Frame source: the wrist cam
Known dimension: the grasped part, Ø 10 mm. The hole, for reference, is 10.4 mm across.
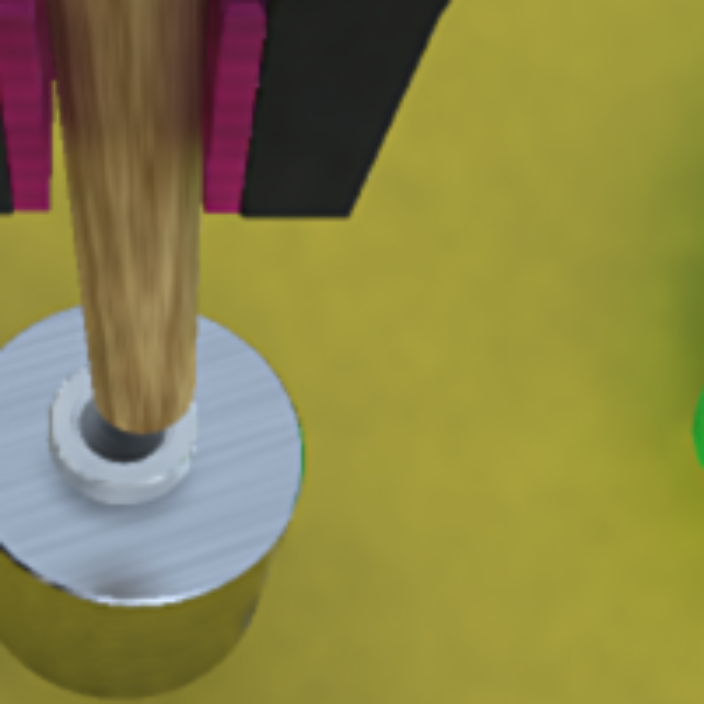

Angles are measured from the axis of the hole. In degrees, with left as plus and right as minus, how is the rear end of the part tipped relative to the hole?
+5°
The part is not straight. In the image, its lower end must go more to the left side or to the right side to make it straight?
left
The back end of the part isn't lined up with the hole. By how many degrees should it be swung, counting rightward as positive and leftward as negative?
+5°
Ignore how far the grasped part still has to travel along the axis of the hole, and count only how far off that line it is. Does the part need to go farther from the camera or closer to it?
Farther from the camera, by 10.4 mm.
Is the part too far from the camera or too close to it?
Too close to the camera, by 10.4 mm.
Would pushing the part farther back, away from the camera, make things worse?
No
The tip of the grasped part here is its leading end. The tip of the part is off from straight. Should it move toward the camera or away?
toward
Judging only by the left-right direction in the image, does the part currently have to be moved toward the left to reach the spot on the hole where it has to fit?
Yes
